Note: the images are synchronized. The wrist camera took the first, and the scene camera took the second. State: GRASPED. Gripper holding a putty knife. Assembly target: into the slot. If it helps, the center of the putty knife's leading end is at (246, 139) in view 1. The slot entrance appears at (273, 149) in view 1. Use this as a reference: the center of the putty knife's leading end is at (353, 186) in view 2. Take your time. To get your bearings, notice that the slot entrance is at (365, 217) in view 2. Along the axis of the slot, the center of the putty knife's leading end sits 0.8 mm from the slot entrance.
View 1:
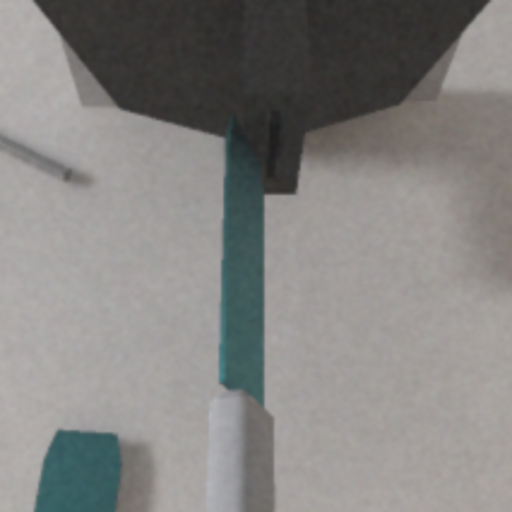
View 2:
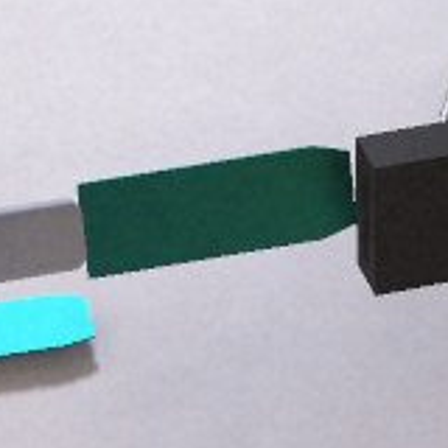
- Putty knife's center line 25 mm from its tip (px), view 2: (241, 205)
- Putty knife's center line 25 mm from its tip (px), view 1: (245, 236)
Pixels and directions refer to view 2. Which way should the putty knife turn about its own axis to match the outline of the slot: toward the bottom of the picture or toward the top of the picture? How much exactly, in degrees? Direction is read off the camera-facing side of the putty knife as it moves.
21 degrees down
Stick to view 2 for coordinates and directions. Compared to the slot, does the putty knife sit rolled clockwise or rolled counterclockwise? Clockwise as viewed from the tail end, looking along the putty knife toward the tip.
Counterclockwise
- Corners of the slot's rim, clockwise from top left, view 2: (363, 171), (366, 177), (367, 261), (364, 256)
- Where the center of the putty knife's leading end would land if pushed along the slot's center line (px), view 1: (246, 136)
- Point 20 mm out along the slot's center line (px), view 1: (274, 224)
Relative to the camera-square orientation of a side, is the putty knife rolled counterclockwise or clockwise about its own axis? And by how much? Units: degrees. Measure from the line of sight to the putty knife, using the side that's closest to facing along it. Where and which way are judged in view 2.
13 degrees clockwise
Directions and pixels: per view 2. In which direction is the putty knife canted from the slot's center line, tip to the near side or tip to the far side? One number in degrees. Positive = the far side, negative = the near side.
0
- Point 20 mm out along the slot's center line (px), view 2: (276, 233)
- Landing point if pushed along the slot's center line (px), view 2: (356, 186)
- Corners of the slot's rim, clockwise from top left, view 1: (270, 113), (281, 112), (275, 180), (266, 180)
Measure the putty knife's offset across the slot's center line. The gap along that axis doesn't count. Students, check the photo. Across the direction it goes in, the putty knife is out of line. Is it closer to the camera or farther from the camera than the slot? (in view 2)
Farther
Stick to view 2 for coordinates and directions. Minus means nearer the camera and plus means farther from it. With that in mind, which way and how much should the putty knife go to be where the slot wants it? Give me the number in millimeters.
-3 mm
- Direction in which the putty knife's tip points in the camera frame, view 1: [0.03, -0.92, 0.38]
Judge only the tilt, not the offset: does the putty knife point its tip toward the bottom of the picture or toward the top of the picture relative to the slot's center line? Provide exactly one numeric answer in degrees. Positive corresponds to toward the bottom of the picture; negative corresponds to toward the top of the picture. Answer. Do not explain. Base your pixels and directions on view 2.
1
